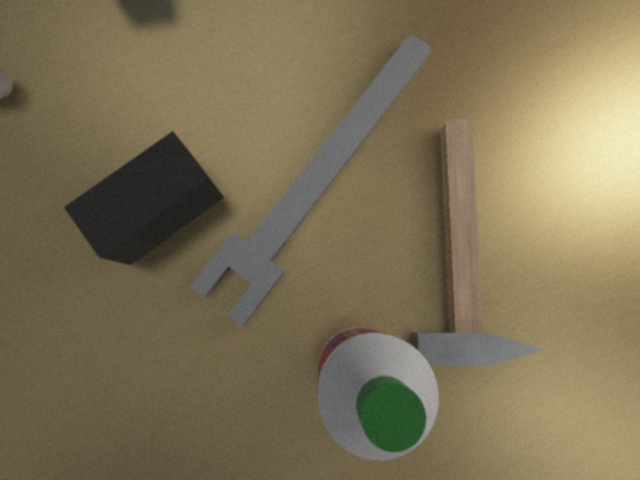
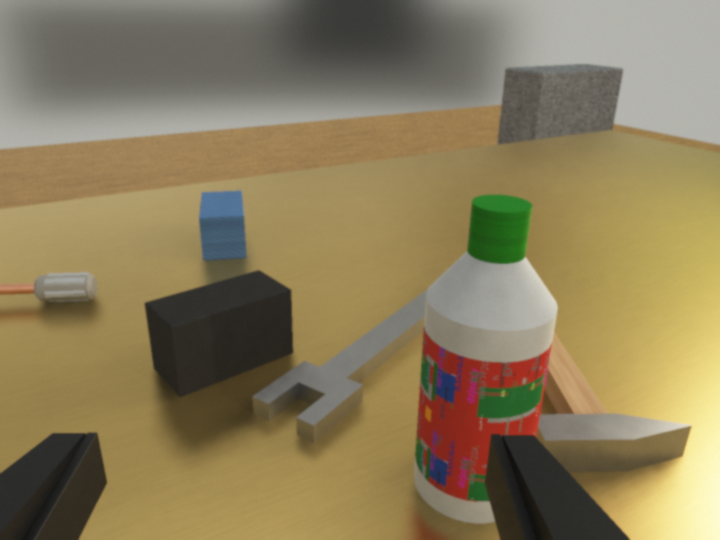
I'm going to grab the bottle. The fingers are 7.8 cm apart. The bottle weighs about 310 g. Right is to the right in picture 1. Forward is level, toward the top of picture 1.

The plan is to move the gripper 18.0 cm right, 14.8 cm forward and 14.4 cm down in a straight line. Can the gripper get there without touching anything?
Yes.
